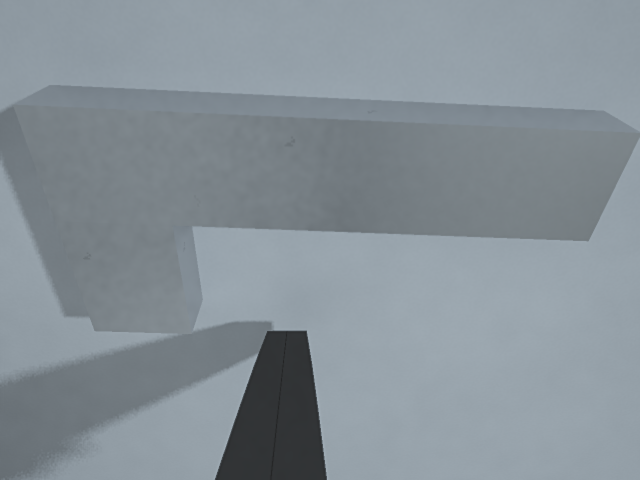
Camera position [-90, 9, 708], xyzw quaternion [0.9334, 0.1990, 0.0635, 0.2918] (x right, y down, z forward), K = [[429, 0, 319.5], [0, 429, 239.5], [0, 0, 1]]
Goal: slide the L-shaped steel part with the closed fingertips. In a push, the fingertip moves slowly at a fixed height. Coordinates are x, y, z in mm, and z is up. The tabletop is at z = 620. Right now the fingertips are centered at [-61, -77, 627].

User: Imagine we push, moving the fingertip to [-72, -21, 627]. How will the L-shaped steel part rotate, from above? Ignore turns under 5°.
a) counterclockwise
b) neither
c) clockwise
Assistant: a

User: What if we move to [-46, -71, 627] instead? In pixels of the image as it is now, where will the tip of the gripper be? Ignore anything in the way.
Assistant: [349, 342]

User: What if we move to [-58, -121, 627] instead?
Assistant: [248, 427]

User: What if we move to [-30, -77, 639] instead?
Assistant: [393, 407]
